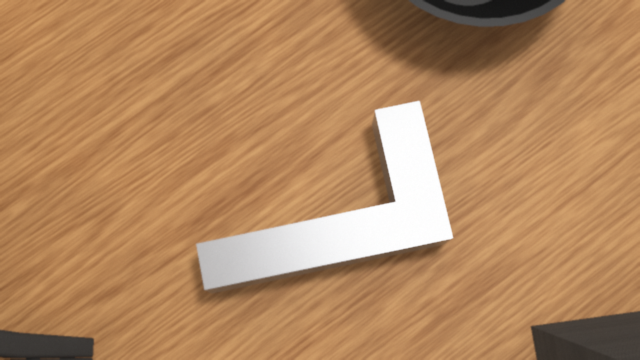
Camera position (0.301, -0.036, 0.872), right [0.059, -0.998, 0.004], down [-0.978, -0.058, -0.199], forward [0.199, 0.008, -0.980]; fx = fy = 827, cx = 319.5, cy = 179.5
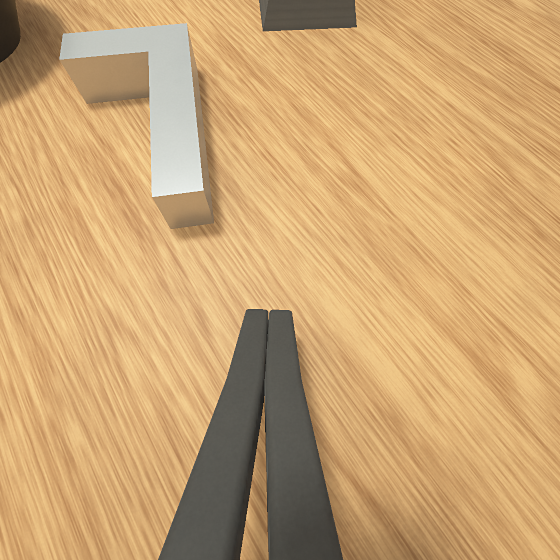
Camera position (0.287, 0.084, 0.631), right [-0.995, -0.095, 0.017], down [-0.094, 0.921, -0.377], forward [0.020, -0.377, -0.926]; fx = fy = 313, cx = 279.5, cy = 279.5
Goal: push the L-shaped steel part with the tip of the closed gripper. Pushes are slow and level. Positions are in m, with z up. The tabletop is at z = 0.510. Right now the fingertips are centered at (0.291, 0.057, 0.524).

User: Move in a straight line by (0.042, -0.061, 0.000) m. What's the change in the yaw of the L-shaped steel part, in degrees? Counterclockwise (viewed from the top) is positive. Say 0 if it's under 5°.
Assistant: 0
